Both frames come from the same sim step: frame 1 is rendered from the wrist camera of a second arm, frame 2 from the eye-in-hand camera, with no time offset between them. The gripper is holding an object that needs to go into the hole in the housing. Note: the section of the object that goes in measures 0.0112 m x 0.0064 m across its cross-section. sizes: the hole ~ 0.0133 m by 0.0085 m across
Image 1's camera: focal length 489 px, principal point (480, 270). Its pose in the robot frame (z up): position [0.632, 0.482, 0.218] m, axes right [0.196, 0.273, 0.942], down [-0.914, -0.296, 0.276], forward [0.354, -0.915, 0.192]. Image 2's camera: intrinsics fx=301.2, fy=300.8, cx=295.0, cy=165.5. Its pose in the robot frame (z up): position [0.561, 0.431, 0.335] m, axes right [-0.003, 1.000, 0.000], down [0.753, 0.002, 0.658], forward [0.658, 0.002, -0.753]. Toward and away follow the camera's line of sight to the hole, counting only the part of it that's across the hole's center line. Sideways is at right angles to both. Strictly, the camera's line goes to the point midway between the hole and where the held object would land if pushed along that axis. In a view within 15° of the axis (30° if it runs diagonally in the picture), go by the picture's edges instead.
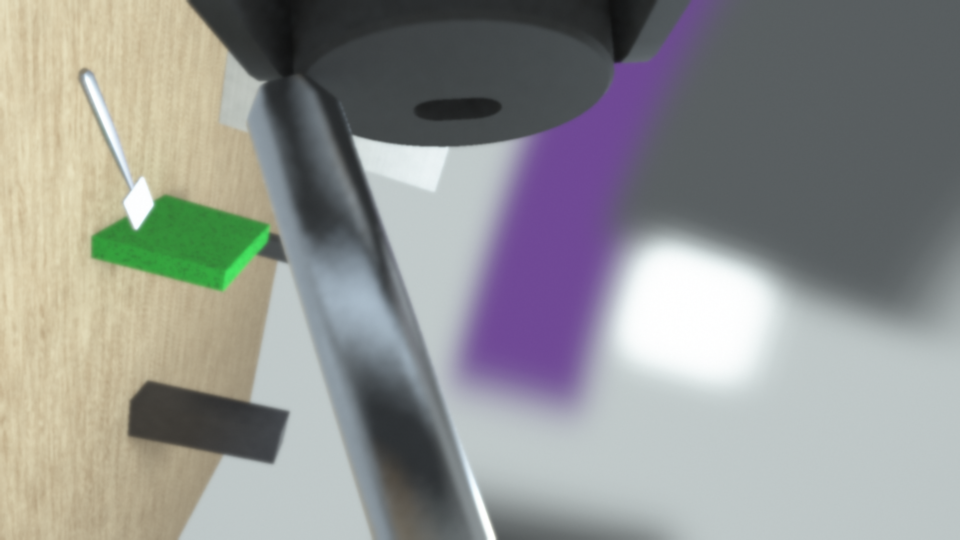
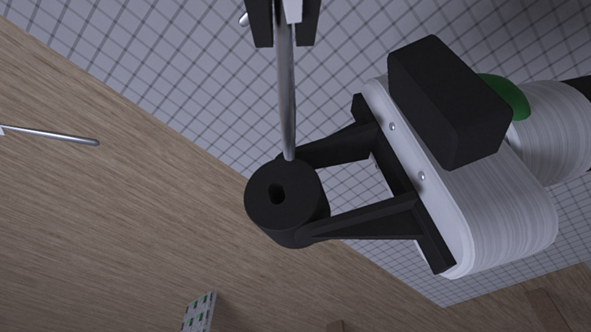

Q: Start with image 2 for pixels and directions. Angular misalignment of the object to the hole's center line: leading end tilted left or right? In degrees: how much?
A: left, 6 deg
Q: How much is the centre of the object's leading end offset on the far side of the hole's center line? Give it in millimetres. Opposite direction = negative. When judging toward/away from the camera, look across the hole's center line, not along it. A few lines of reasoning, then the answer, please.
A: Image 2: leading end at (288, 153), hole at (276, 193)
Image 1: leading end at (285, 88), hole at (457, 109)
Let g be the gap along the axis, d the offset away from image 2's camera, and s the offset to the right in image 2
s ≈ 17.0 mm
In image 2 it looks 14.1 mm out along the axis: 0.49 g + 0.87 d - 0.09 s = 14.1
In image 1 it looks -3.6 mm out along the axis: 0.93 g + 0.07 d - 0.35 s = -3.6
Solving: g = 1.2 mm, d = 17.3 mm
Final answer: 17.3
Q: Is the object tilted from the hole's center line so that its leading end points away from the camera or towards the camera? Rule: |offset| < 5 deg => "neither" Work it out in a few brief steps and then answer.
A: Leading end at (288, 153)
50 mm back along its center line: (287, 116)
If it were straight, that would be at (259, 94)
The difference has a component of 28.1 px towards the camera
At about 1.76 px/mm, that's 28.1 / 1.76 = 16.0 mm
Its back end leans asin(16.0 / 50) = 19° that way, so its leading end points away from the camera
Final answer: away
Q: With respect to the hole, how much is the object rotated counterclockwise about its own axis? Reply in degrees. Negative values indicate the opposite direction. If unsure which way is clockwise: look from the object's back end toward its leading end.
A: -8
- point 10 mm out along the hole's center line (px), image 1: (461, 176)
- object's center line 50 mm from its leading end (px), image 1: (422, 504)
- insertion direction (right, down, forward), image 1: [-0.06, -1.00, 0.05]
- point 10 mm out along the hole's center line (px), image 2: (270, 185)
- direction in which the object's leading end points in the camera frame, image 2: [-0.01, 0.27, 0.96]
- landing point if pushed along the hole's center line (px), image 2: (289, 154)
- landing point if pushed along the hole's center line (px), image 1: (285, 78)
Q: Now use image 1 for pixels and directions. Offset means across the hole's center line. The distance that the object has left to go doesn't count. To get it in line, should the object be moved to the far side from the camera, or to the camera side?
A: To the far side from the camera, 9.7 mm.
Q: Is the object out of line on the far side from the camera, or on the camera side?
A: On the camera side, 9.7 mm.
